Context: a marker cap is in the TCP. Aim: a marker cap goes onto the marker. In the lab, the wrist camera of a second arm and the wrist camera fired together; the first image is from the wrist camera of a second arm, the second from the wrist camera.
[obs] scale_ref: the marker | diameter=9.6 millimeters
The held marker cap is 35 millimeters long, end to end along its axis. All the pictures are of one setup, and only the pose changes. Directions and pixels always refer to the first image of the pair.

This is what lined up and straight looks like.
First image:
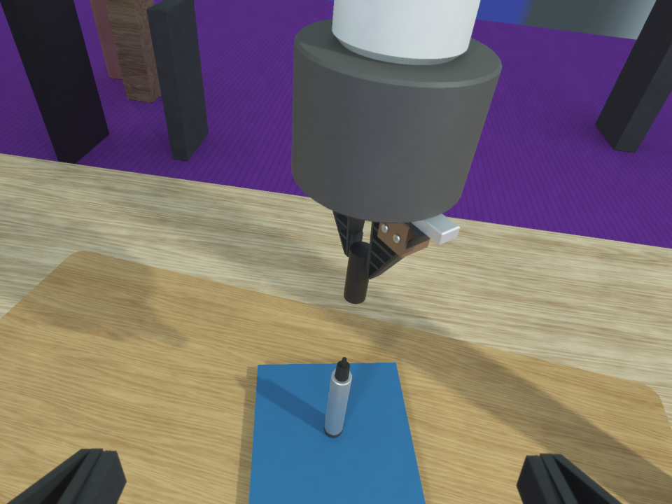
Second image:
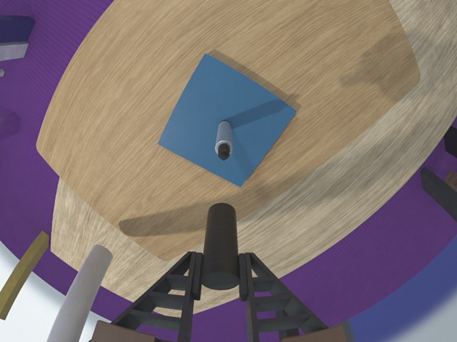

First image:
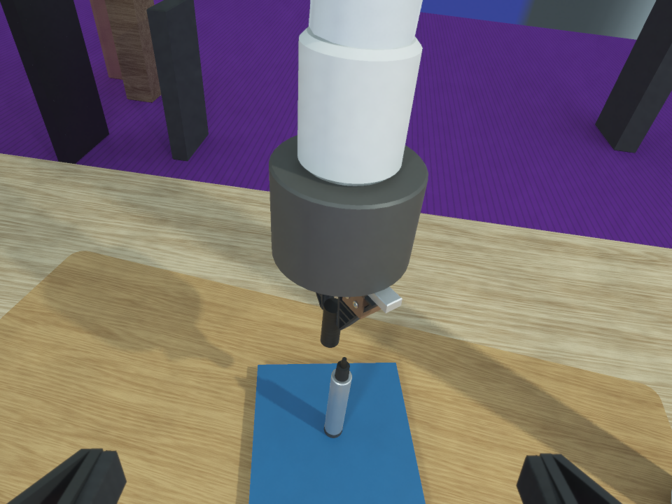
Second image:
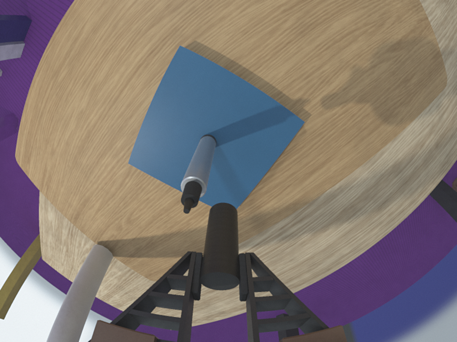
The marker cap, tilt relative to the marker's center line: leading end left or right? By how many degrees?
0 degrees
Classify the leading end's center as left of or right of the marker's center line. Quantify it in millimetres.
11.3 mm left
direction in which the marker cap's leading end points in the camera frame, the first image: [-0.09, 0.75, 0.66]

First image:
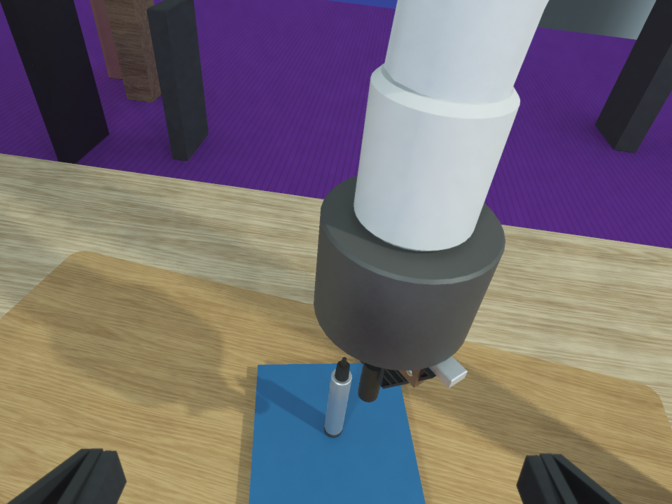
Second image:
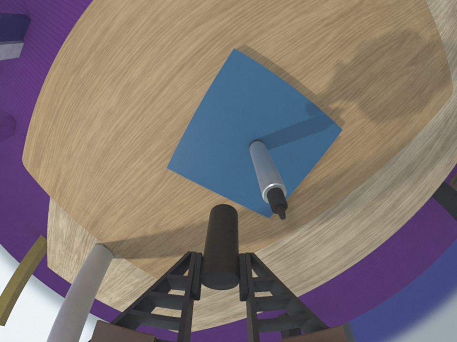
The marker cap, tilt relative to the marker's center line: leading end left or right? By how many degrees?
0 degrees
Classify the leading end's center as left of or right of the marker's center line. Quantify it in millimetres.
18.5 mm right
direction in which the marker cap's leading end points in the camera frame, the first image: [-0.08, 0.72, 0.69]

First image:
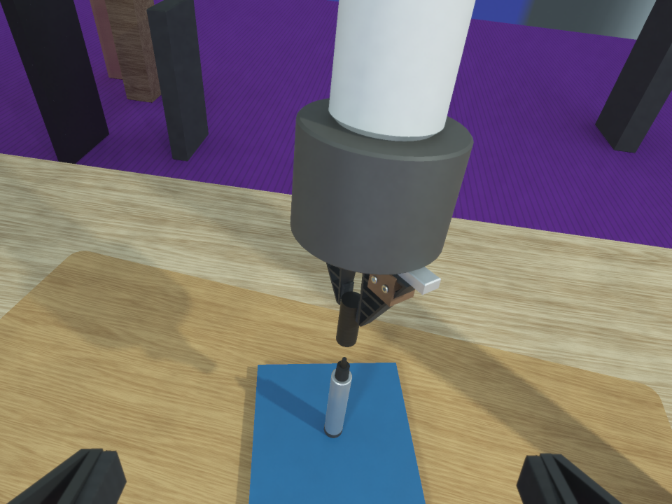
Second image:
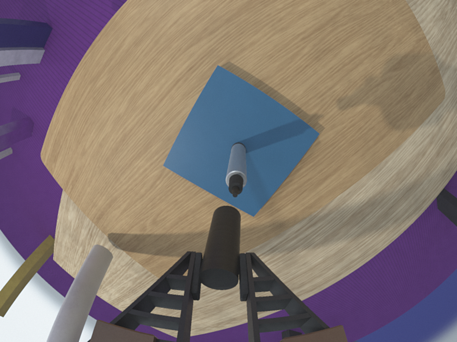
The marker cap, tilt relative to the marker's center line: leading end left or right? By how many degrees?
0 degrees
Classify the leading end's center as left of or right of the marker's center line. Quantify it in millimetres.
0.8 mm left
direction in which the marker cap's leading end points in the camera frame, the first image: [-0.09, 0.75, 0.66]

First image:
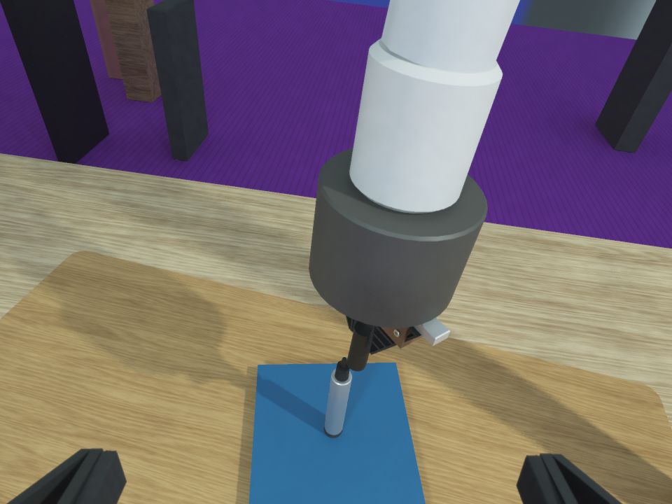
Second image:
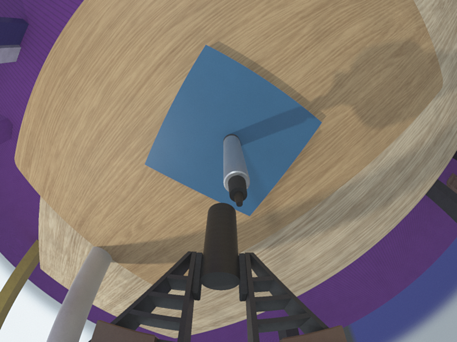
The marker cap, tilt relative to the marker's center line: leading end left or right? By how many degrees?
2 degrees left
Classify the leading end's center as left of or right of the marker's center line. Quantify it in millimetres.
8.0 mm right
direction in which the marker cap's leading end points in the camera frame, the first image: [-0.12, 0.75, 0.65]

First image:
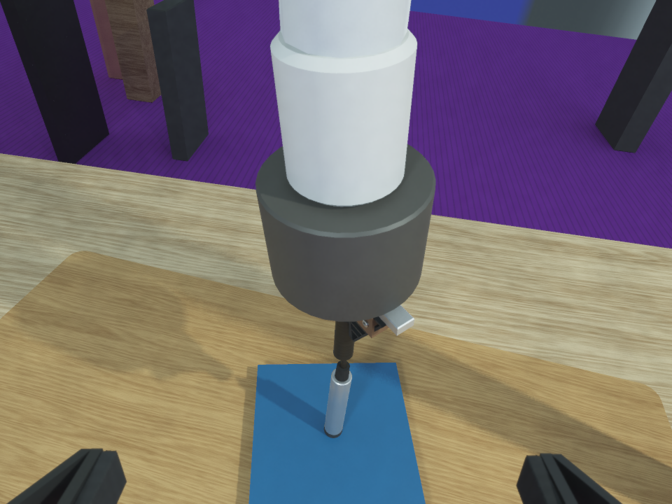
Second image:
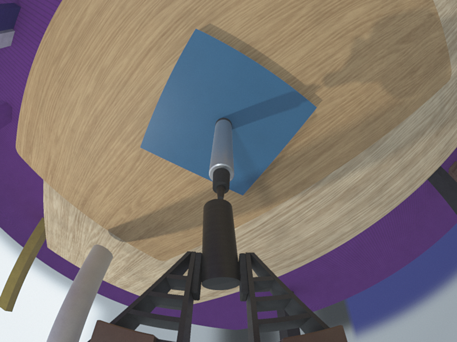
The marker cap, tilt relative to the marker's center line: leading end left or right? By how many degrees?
2 degrees right
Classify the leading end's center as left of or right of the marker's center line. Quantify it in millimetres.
1.4 mm left
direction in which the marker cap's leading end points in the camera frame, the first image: [-0.05, 0.78, 0.62]
